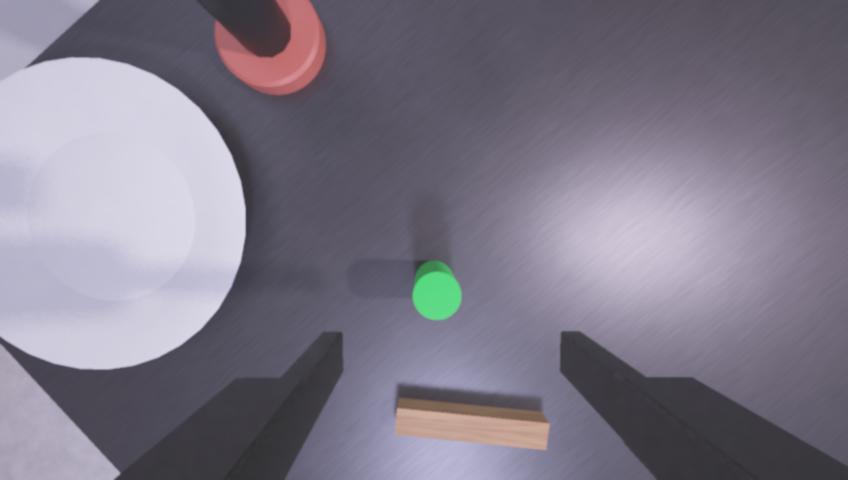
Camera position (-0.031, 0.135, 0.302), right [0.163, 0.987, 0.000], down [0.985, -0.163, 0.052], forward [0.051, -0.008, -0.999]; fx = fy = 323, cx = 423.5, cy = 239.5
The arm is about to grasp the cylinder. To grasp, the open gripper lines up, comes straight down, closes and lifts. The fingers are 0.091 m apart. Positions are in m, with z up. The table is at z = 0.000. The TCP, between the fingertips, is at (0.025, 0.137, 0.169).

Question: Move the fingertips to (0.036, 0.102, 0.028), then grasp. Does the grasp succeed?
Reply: No

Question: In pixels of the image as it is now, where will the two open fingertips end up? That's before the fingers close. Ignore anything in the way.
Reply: (346, 306) and (452, 306)

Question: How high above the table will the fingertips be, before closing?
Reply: 0.028 m
